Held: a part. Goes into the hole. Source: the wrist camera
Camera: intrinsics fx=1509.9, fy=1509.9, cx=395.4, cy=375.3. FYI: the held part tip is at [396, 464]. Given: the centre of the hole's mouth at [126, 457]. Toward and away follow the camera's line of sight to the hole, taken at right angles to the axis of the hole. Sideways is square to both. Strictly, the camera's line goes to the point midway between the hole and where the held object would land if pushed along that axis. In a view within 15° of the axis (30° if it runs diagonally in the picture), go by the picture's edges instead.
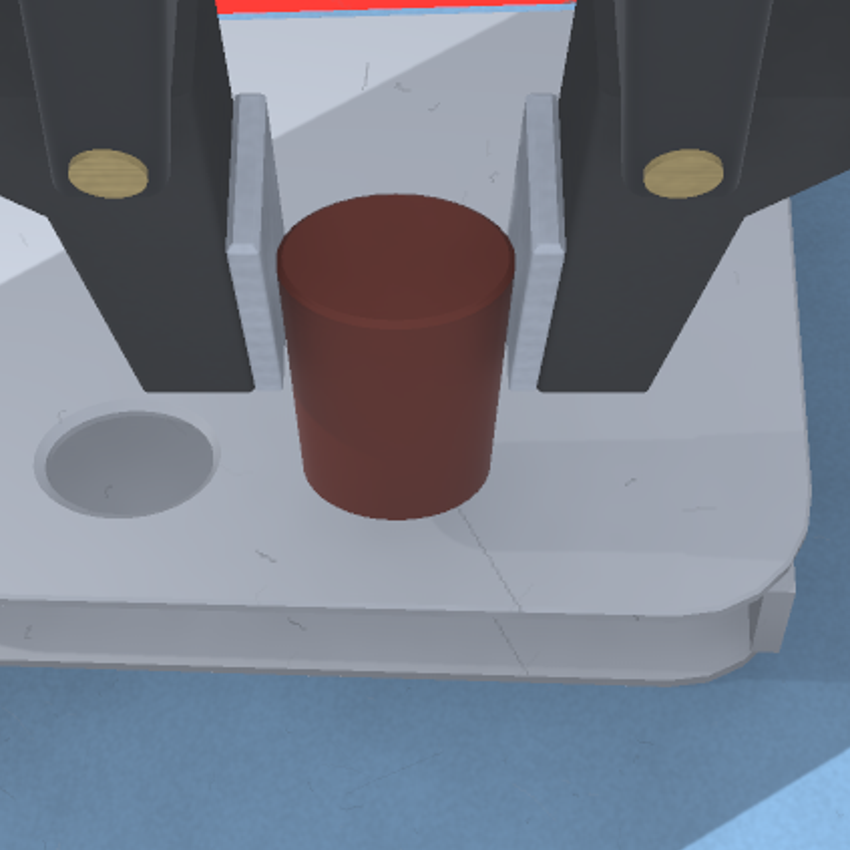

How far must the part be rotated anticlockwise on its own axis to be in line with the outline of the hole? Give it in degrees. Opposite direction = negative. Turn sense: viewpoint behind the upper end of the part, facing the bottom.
-4.1
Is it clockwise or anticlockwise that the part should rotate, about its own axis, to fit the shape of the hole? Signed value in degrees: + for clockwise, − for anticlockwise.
4.1
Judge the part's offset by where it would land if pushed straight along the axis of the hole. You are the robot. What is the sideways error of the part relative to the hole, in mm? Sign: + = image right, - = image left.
+25.4 mm
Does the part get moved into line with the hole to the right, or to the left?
left
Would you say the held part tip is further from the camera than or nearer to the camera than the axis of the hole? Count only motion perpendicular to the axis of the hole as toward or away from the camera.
nearer
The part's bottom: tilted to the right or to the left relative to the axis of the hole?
left
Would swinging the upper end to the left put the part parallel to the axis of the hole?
yes
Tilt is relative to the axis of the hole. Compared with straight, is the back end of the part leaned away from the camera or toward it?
Toward the camera
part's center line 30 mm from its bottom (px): [395, 310]
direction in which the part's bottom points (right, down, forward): [0.00, 0.47, 0.88]
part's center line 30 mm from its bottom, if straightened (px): [354, 295]
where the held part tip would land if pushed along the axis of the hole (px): [405, 499]
